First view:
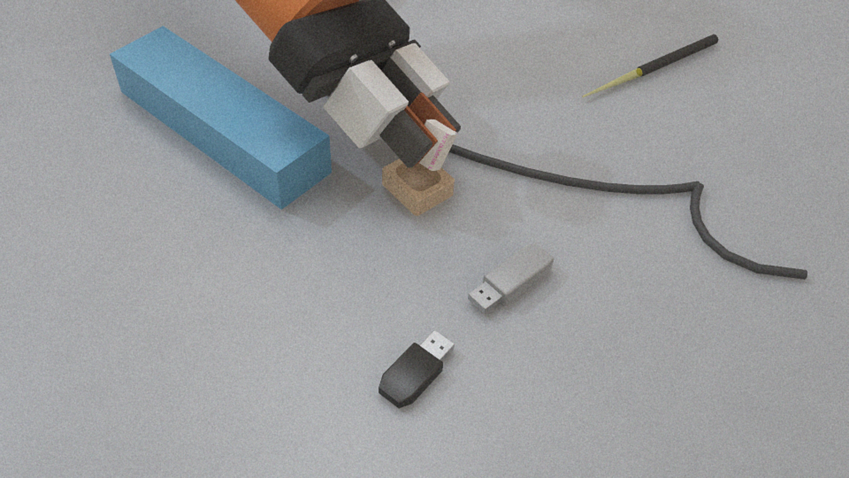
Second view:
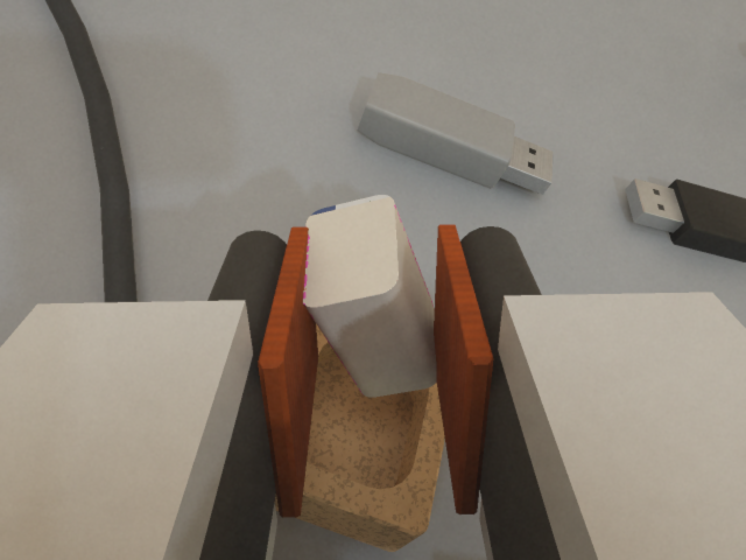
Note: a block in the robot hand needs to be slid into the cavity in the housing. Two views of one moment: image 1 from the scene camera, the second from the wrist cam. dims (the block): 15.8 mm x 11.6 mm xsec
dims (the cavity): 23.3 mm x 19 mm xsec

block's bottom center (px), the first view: (424, 162)
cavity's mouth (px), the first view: (418, 174)
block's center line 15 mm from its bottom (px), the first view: (437, 137)
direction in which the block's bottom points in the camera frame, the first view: [-0.42, 0.83, 0.36]
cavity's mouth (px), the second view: (365, 406)
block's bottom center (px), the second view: (397, 344)
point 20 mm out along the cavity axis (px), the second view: (407, 346)
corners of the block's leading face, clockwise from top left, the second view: (358, 308), (432, 293), (441, 386), (358, 400)
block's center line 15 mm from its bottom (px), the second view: (365, 280)
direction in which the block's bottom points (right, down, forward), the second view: [0.30, 0.61, 0.74]
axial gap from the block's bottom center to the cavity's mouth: 12 mm
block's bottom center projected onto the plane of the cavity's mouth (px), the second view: (372, 380)
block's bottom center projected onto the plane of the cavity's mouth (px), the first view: (423, 179)
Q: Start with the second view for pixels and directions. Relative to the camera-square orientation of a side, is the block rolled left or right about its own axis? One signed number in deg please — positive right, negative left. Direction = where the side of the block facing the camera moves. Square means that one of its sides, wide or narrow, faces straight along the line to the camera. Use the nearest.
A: -19.7
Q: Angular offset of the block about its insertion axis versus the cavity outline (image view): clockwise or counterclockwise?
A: counterclockwise
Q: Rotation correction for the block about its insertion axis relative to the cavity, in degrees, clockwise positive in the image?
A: +15.8
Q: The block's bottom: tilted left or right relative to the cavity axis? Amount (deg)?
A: 33.8 degrees right
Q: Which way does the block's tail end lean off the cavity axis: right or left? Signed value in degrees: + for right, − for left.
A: -33.8
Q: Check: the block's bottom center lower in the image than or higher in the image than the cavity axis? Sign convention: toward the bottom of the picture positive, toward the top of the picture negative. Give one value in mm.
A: -5
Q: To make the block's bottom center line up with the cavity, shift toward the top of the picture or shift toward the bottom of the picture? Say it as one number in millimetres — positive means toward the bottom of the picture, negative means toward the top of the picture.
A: 5
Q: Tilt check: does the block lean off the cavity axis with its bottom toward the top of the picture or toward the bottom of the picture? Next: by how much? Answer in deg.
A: 4.3 degrees down
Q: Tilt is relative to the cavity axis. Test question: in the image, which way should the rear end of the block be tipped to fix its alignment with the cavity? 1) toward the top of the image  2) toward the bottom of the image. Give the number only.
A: 2
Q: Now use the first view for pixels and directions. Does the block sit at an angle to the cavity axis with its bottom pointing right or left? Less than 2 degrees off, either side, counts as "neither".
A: left
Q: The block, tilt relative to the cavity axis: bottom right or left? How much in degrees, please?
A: 21.6 degrees left
